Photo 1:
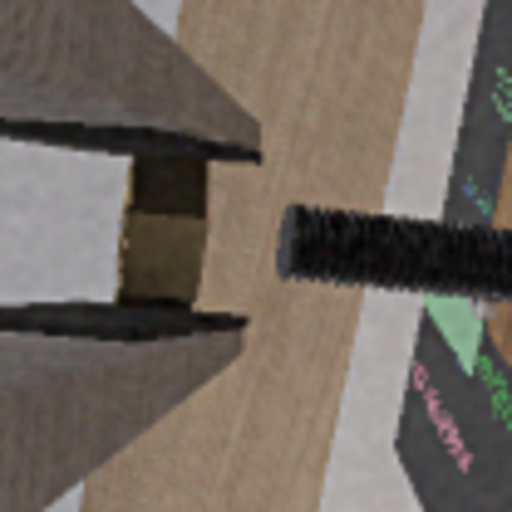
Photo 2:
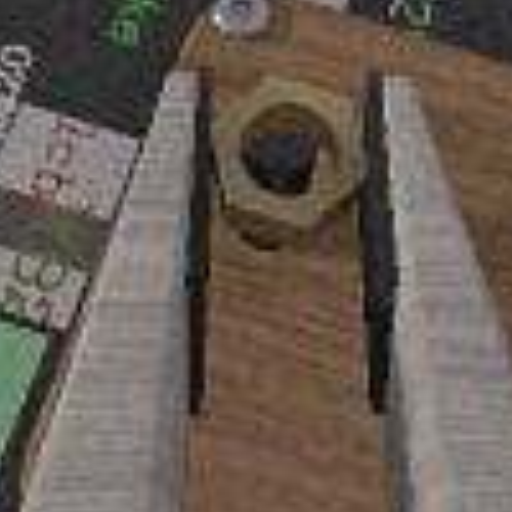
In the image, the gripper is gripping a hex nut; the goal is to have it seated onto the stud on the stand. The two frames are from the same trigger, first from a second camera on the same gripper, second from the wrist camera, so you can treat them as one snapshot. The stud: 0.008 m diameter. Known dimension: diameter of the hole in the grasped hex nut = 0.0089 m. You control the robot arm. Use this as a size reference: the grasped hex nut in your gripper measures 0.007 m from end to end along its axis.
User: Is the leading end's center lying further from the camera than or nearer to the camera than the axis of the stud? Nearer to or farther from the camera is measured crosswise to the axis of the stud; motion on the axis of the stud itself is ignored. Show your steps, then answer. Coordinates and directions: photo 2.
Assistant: Photo 2: leading end at (285, 175), stud at (284, 132)
Photo 1: leading end at (200, 236), stud at (284, 241)
Let g be the gap along the axis, d the offset away from photo 2's camera, and s the offset to the right in photo 2
s ≈ 0.9 mm
In photo 2 it looks -3.9 mm out along the axis: 0.35 g + 0.94 d - 0.01 s = -3.9
In photo 1 it looks 7.5 mm out along the axis: 0.98 g + 0.18 d - 0.03 s = 7.5
Solving: g = 9.1 mm, d = -7.5 mm
Answer: Nearer
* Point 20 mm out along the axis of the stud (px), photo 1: (71, 217)
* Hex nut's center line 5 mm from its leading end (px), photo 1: (143, 231)
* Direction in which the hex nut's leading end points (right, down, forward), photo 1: [0.96, 0.11, 0.27]
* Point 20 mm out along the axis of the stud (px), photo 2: (299, 55)
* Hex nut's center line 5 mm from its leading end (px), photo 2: (288, 156)
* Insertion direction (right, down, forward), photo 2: [-0.17, 0.41, 0.90]
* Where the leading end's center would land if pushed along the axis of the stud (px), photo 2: (279, 204)
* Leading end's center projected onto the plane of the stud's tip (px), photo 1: (298, 247)
